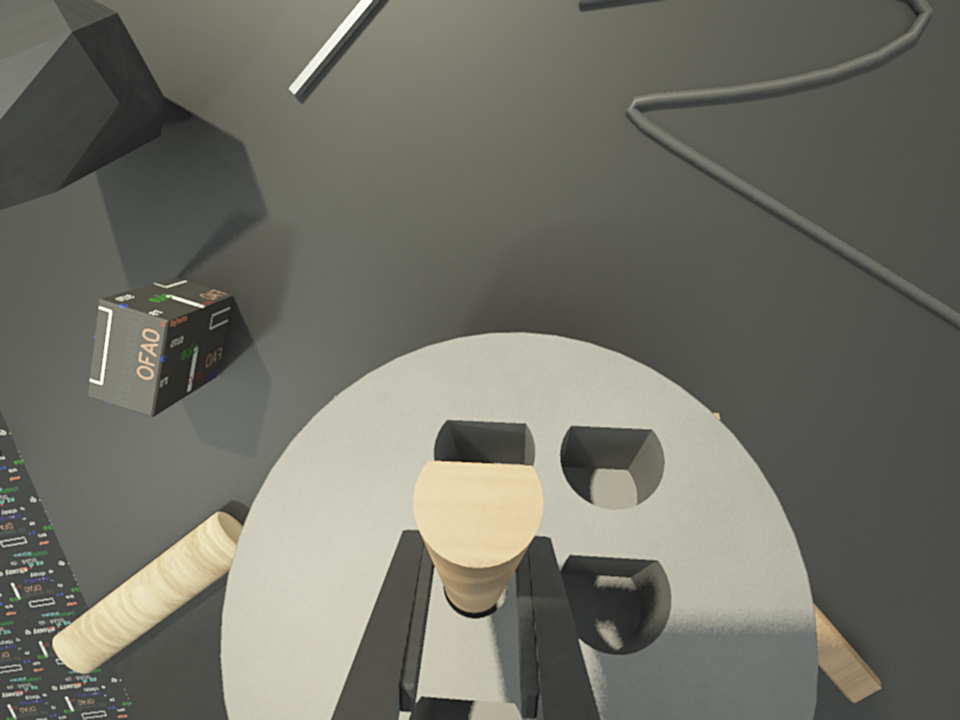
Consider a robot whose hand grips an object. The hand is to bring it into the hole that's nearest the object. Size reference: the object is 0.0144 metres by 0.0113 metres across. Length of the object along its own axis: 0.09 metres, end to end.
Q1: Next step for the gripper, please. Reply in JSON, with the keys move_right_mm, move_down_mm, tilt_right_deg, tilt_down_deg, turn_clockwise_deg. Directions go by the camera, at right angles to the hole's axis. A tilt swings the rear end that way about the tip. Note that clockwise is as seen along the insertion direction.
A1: {"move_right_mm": 0.0, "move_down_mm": 0.5, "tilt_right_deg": -4, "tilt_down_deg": 0, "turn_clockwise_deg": 1}

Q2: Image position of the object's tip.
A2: (474, 579)

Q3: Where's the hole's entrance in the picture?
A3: (475, 583)

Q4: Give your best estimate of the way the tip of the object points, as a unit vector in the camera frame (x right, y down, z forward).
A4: [-0.01, 0.41, 0.91]

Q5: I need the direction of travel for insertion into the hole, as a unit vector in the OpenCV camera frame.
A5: [0.05, 0.41, 0.91]

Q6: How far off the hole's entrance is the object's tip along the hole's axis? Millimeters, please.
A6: Can't tell exactly when looking along the axis: probably 0 to 11 mm. A look from the side would settle it.

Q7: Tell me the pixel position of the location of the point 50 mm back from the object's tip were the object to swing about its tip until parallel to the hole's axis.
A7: (455, 550)

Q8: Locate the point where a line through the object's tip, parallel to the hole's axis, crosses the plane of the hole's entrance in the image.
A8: (475, 581)

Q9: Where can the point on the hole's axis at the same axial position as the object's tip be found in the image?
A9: (474, 582)

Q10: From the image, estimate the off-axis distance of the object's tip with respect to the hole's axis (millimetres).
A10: 0 mm

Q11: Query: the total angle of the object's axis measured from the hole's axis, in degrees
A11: 4°
